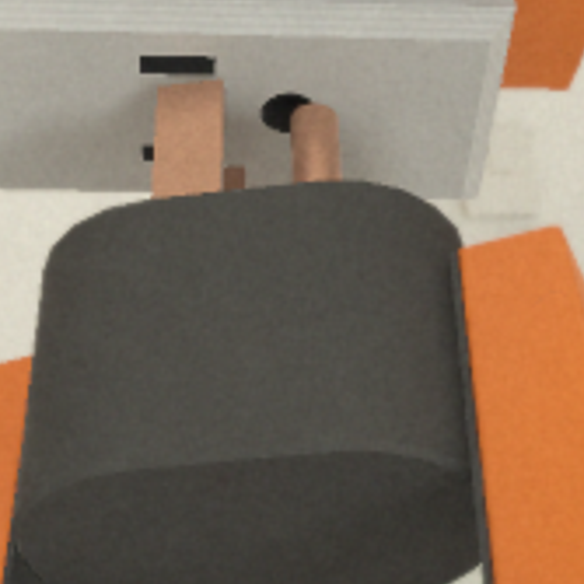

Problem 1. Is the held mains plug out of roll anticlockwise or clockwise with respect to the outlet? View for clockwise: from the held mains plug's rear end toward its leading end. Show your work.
Across its leading end, its midline runs from x=173, y=132 to x=337, y=113
Matched to the outlet, that would run from x=171, y=121 to x=337, y=124
So it's rolled about 11° anticlockwise
Final answer: anticlockwise
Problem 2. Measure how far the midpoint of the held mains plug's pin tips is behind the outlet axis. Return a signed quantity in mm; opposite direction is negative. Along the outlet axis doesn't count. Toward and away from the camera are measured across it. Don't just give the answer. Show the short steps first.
Leading end at x=254, y=123, outlet at x=229, y=111
Gap along the axis ≈ 1.3 mm
Pushed straight in, it lands at x=255, y=113
Its miss has a component of 1.3 px away from the viewer
Scale that way ≈ 6.91 px/mm
Offset = 1.3 / 6.91 = 0.2 mm
Final answer: 0.2
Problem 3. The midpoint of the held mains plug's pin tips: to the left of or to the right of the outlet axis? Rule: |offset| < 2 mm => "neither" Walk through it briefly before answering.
Leading end at x=254, y=123, outlet at x=229, y=111
Gap along the axis ≈ 1.3 mm
Pushed straight in, it lands at x=255, y=113
Its miss has a component of 25.2 px to the right
Scale that way ≈ 10.09 px/mm
Offset = 25.2 / 10.09 = 2.5 mm
Final answer: right
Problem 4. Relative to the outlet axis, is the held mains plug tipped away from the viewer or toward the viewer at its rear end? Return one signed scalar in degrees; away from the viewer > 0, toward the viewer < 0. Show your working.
If it were straight, the held mains plug would be seen about 47° from end-on
It's seen about 48° from end-on
Its rear end leans 48 - 47 = 1° away from the viewer, so its leading end points toward the viewer
Final answer: 1
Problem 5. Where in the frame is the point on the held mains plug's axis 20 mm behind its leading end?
x=255, y=290
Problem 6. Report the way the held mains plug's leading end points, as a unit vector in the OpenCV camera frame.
[-0.01, -0.68, 0.74]
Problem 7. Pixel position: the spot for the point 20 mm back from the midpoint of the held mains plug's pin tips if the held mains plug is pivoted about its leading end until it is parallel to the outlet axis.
x=253, y=289
